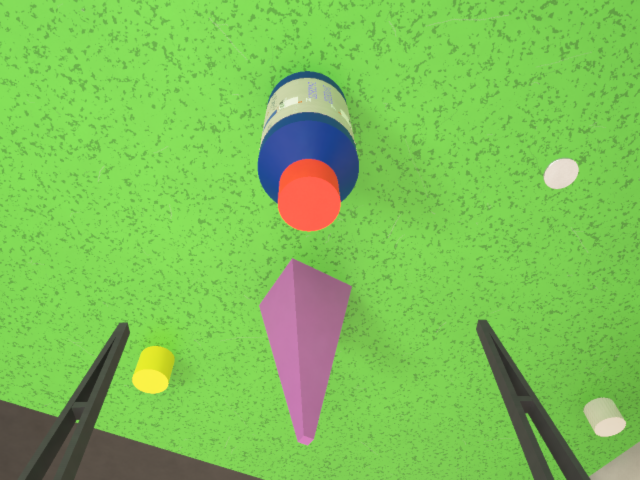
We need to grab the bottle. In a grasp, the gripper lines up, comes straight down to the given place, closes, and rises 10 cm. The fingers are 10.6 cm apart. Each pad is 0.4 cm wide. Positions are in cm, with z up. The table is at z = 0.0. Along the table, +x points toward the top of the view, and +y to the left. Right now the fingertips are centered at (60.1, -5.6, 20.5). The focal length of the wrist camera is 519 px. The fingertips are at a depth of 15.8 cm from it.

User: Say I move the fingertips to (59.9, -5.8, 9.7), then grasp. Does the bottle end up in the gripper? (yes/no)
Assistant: yes

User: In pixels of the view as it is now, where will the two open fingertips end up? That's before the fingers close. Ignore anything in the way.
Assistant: (199, 175) and (418, 175)

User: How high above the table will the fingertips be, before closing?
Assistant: 9.7 cm
